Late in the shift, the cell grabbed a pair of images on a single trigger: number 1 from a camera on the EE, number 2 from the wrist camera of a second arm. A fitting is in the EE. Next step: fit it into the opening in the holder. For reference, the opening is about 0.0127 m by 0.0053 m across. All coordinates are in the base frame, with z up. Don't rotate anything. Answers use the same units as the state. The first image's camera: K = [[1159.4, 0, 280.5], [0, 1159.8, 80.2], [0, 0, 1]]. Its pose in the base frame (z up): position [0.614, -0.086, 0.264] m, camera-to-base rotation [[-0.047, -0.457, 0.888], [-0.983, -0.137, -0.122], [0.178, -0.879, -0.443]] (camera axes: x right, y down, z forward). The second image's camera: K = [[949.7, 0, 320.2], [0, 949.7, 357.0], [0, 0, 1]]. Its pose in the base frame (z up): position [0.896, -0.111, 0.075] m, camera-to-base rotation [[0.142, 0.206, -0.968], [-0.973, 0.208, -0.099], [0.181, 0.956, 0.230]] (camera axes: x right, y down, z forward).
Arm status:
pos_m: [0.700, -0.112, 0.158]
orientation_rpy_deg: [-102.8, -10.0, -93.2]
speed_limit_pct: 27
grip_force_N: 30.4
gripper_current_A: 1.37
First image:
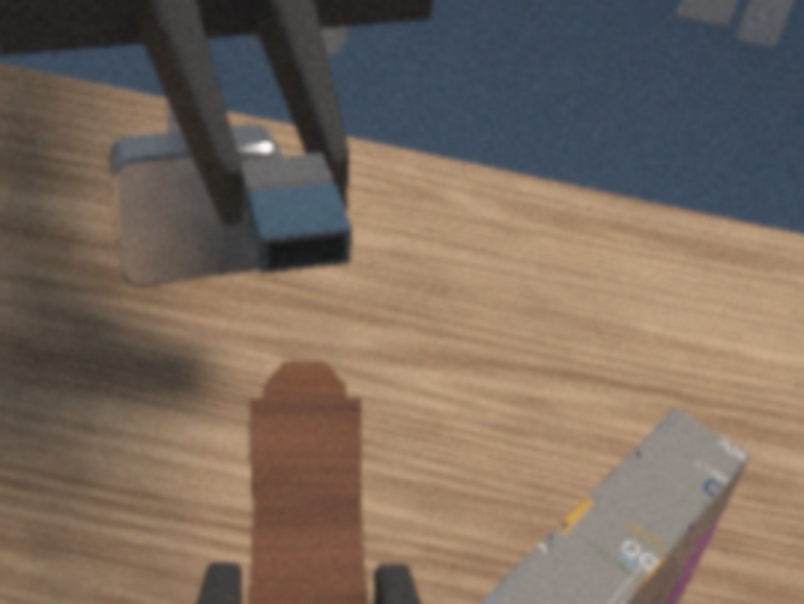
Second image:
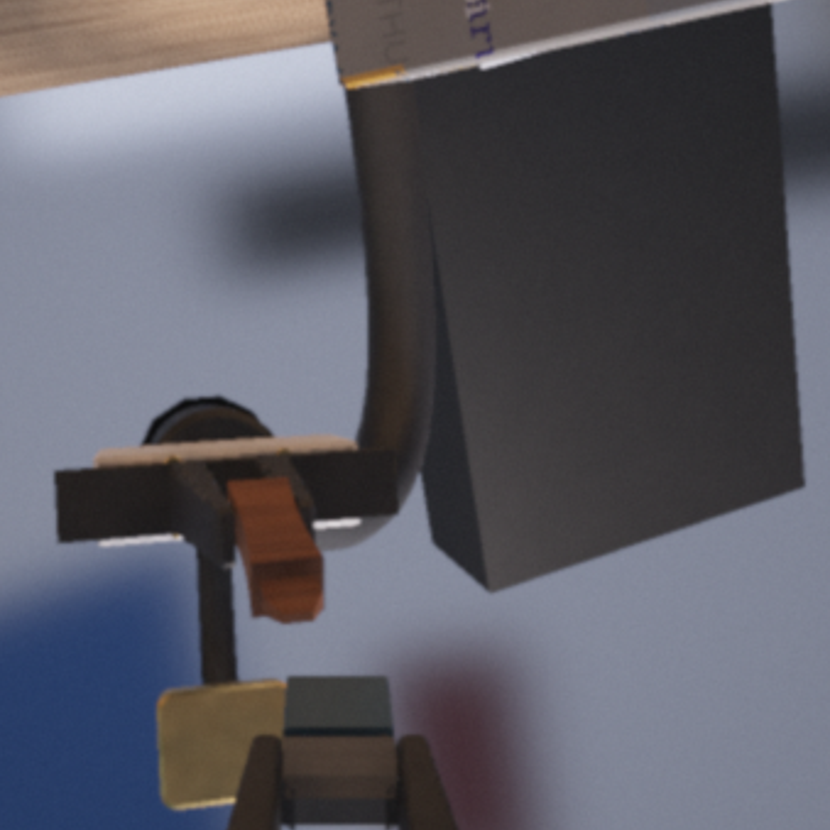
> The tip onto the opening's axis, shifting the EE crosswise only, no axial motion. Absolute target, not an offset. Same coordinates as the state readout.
[0.701, -0.119, 0.156]

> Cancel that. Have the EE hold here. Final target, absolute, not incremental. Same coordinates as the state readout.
[0.700, -0.112, 0.158]
